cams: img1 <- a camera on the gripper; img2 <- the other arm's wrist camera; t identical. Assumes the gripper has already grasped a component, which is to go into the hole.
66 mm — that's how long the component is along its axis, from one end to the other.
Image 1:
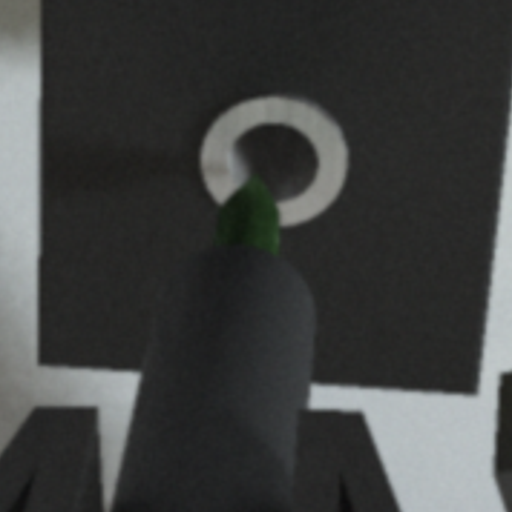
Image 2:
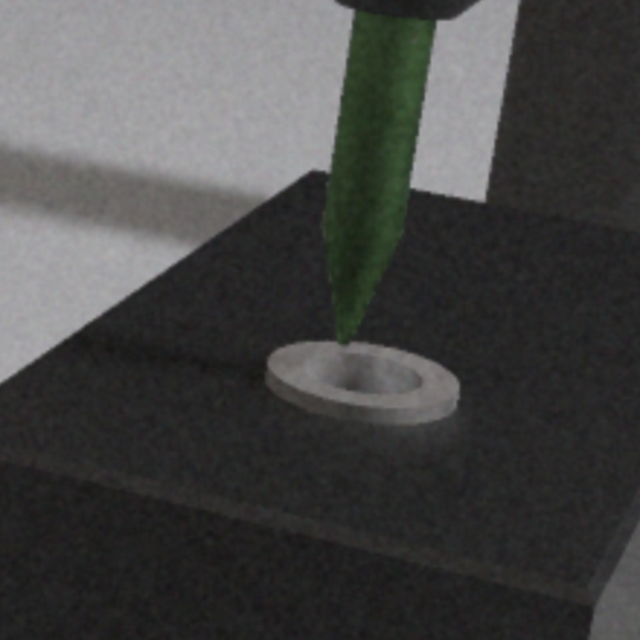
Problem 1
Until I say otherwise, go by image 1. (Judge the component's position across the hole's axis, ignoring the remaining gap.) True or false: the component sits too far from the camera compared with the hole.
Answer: True

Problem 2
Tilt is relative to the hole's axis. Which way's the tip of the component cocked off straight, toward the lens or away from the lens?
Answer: Away

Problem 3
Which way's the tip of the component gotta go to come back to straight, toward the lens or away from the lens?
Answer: Toward

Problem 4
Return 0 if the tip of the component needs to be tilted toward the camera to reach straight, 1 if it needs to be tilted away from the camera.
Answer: 0

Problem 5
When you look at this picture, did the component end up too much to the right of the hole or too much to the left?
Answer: left

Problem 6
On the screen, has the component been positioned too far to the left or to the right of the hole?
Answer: It has been positioned too far to the left.
